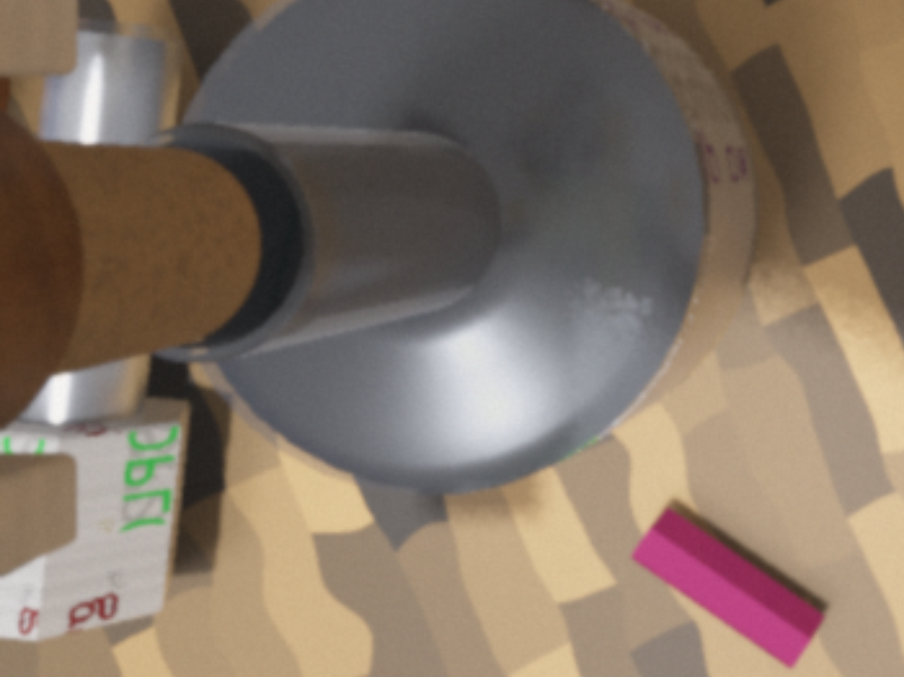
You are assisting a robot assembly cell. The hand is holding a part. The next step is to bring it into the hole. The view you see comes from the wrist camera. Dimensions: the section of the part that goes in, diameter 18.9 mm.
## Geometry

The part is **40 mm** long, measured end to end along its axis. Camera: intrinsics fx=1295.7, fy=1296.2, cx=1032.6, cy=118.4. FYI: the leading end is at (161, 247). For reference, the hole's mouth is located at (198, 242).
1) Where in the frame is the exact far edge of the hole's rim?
(94, 252)
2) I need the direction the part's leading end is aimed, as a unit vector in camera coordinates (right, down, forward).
[0.01, 0.03, 1.00]
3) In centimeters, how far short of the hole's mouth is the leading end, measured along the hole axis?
0.70 cm
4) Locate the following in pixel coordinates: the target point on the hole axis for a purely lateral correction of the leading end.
(146, 247)
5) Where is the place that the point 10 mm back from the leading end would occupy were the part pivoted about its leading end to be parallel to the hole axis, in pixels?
(75, 255)
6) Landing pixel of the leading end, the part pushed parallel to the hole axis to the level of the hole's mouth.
(212, 242)
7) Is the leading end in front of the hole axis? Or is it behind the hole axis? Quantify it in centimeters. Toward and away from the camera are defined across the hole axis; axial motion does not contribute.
0.13 cm in front
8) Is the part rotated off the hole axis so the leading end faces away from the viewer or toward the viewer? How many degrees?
0°
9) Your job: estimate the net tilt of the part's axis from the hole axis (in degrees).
0
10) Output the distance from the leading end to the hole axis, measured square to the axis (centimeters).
0.13
